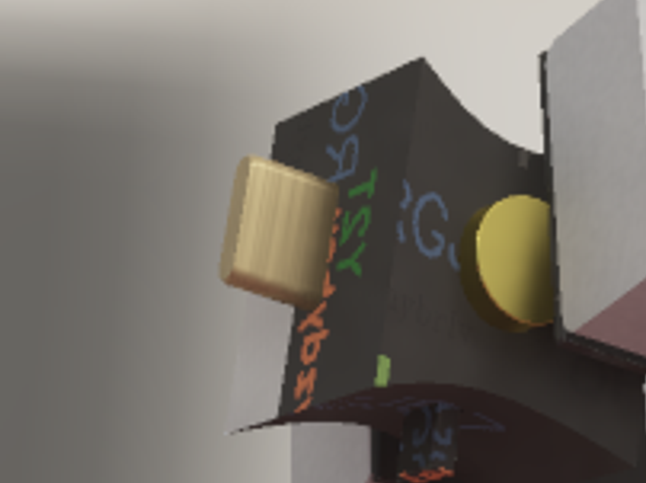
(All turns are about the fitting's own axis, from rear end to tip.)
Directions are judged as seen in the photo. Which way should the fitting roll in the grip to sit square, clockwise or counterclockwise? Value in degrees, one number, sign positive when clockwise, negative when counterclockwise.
-16
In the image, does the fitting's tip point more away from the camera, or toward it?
toward
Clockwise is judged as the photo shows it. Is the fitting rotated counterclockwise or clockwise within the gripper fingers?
clockwise
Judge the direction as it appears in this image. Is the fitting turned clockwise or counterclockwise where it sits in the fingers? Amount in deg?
clockwise, 16°
